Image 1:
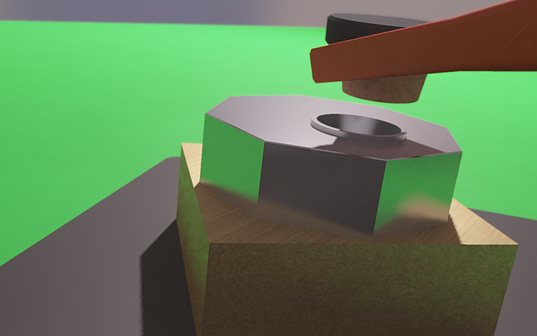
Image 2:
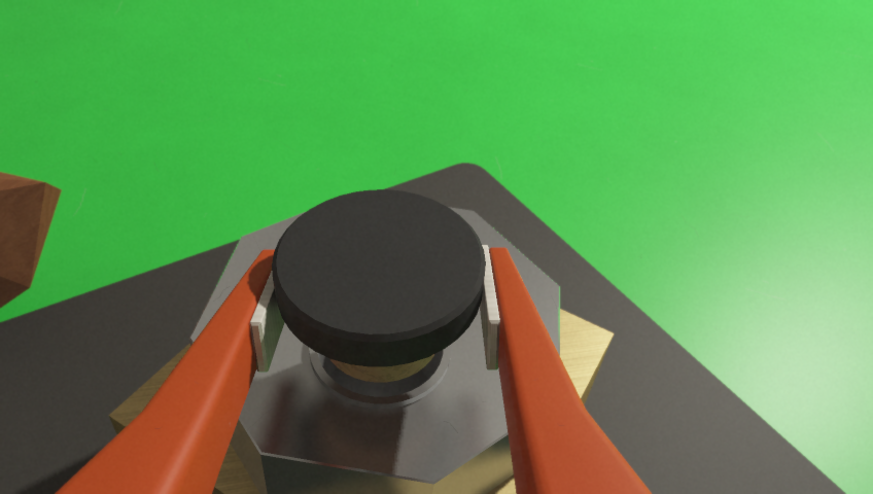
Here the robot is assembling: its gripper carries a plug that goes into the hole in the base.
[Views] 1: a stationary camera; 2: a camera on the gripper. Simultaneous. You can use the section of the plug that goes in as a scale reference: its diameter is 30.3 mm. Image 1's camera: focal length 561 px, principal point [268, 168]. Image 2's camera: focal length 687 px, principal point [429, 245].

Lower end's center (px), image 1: [379, 94]
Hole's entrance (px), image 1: [358, 123]
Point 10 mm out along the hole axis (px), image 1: [363, 96]
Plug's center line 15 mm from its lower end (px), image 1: [386, 50]
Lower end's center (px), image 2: [381, 333]
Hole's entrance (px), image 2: [380, 343]
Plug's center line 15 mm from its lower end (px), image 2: [380, 287]
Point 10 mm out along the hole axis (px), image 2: [382, 316]
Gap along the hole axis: 12 mm
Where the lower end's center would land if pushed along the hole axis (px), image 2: [380, 365]
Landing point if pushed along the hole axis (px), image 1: [373, 128]
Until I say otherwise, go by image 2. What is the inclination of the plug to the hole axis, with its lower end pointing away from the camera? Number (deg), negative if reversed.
0.6
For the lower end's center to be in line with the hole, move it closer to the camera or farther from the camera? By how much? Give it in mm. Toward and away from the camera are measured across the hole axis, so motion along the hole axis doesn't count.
7 mm farther
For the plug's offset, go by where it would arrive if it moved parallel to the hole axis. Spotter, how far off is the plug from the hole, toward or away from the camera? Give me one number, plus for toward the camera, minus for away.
+7 mm
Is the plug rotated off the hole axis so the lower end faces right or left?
Right
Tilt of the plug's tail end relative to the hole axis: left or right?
Left
